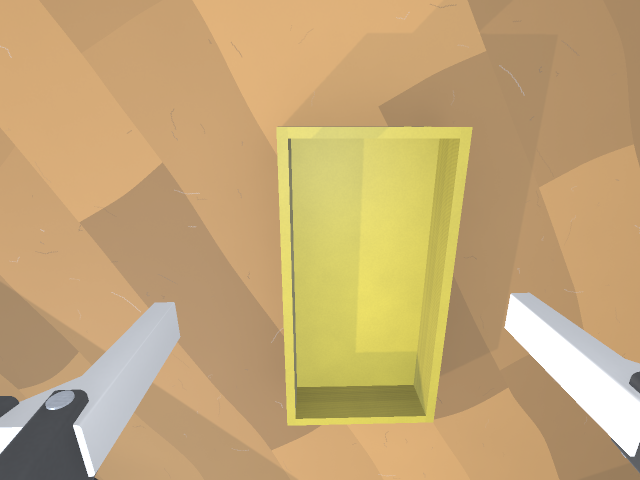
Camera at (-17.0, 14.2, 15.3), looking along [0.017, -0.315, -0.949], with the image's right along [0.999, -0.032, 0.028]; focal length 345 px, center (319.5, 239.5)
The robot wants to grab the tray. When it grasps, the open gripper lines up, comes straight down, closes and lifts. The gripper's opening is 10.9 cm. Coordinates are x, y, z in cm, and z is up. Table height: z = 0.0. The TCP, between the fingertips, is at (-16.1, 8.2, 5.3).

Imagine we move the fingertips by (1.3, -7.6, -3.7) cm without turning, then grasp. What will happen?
It's held firmly, and lifts cleanly.

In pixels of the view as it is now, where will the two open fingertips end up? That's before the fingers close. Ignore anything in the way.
(255, 412) and (471, 404)
